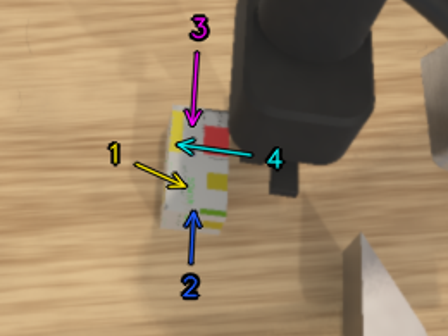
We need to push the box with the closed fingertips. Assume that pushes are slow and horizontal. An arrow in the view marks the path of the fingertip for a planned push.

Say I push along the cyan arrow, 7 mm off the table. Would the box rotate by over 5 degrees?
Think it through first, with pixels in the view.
The push goes from [251, 155] to [178, 144].
In the view, it goes mostly left.
The center of mass is at [195, 168]. Projected to the push's height, it's at [193, 173].
The push's line passes above the center of mass.
Pushing left, above the center of mass, turns it counterclockwise.
Answer: Yes
